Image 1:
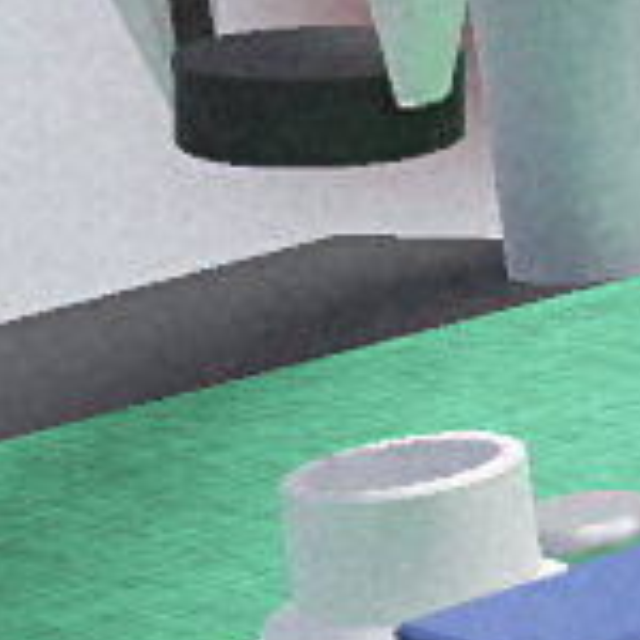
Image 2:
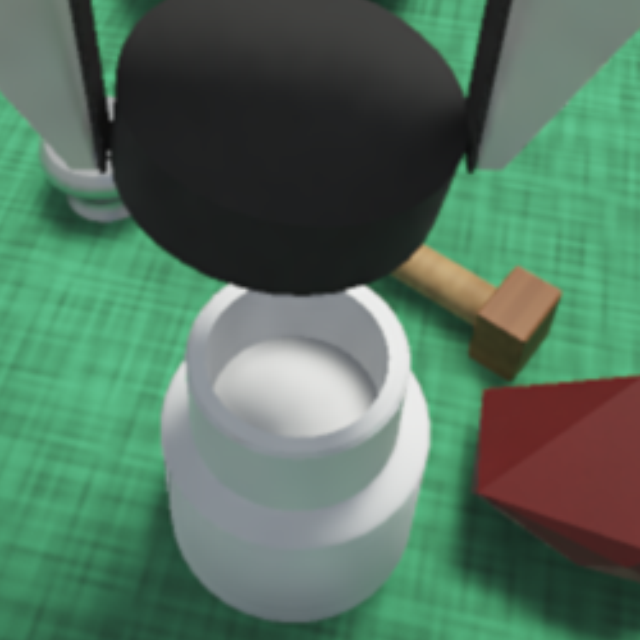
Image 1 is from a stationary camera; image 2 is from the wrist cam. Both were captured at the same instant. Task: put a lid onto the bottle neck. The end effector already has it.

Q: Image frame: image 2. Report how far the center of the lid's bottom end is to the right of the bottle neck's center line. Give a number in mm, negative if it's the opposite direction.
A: -3.3
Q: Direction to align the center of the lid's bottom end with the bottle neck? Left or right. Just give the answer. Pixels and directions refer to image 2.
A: Right
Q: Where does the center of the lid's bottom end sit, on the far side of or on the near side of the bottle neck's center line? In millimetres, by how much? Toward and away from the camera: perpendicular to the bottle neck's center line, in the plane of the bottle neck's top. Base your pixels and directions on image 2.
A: Near side, 3.8 mm
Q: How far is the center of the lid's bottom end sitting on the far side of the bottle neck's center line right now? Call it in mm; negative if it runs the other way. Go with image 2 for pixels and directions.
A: -3.8
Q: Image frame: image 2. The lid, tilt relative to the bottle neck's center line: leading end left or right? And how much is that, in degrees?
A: Left, 8.9 deg
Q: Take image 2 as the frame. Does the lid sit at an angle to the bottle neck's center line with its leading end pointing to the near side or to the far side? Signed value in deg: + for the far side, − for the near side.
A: -0.6
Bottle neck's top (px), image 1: [402, 464]
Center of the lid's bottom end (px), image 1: [321, 136]
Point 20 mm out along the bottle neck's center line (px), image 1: [383, 324]
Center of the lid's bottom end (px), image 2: [277, 161]
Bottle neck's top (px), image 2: [297, 353]
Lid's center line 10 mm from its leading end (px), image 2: [292, 101]
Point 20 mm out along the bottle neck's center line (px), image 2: [300, 274]
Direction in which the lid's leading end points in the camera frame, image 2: [-0.16, 0.68, 0.72]
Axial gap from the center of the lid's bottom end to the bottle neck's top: 47.3 mm
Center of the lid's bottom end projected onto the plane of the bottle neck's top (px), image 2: [275, 374]
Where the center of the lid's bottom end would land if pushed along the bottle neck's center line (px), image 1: [366, 470]
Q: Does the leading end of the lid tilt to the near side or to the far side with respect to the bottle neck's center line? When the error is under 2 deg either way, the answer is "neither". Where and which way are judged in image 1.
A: Far side
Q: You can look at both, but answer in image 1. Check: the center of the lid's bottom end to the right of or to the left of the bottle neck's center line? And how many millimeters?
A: Left, 5.0 mm
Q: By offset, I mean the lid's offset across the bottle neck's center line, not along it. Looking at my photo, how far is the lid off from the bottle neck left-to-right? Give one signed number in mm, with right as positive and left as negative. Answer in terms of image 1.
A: -5.0 mm
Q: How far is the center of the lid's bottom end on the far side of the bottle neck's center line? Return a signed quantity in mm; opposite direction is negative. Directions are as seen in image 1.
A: 0.0
